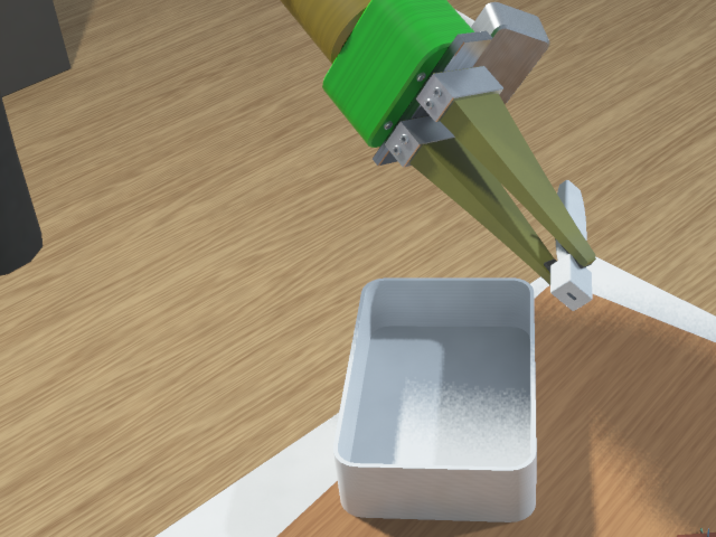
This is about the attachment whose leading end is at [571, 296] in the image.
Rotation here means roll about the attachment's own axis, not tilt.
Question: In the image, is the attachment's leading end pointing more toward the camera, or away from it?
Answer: Toward
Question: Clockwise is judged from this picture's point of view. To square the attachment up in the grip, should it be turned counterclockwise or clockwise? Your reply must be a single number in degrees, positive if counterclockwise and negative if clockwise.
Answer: +14
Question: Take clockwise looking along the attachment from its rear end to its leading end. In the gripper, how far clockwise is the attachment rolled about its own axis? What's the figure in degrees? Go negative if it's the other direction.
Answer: -14
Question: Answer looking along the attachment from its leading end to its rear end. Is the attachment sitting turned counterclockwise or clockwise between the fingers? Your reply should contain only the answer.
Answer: Clockwise
